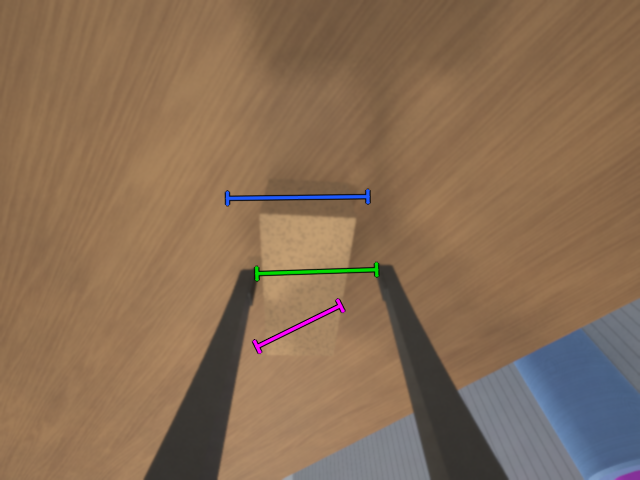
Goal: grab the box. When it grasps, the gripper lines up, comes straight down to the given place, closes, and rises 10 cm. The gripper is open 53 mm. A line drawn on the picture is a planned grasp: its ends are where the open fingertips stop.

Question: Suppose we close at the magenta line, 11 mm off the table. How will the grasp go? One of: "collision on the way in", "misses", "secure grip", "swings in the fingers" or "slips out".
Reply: slips out
